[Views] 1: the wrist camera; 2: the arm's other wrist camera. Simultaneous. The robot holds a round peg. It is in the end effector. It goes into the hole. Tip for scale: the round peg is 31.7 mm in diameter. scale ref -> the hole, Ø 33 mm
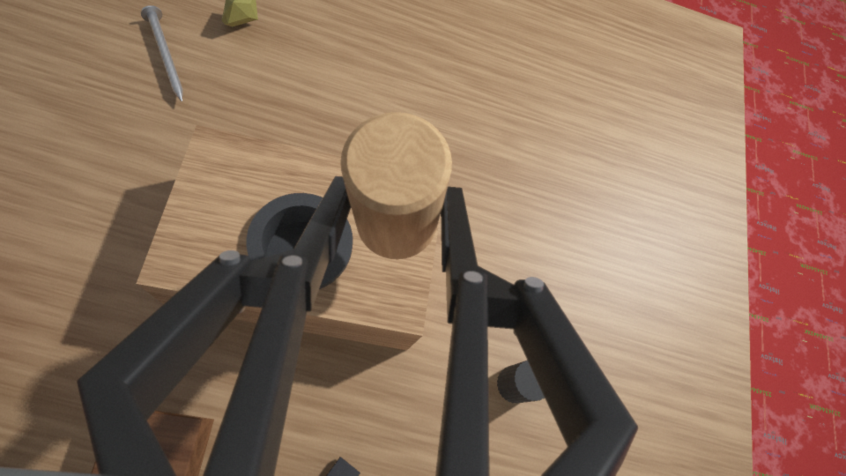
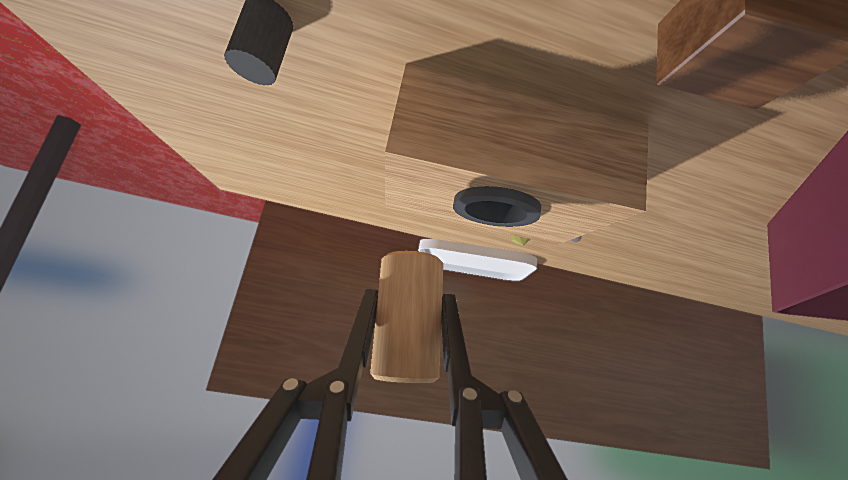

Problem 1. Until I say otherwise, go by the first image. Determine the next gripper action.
Swing the round peg's tail end 7° right and 5° farther from the camera, pivoting on its leading end. Move the round peg 39 mm left. Then push it straight in.
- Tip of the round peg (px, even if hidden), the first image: [396, 221]
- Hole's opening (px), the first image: [300, 239]
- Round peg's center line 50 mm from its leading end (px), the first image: [396, 170]
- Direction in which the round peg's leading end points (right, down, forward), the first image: [-0.05, 0.27, 0.96]
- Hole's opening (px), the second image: [495, 213]
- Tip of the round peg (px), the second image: [412, 258]
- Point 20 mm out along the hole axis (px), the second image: [490, 249]
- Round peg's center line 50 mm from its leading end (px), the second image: [405, 361]
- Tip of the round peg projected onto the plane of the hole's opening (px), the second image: [424, 200]
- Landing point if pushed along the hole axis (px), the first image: [387, 248]
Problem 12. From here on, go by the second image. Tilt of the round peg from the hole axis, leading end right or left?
Left
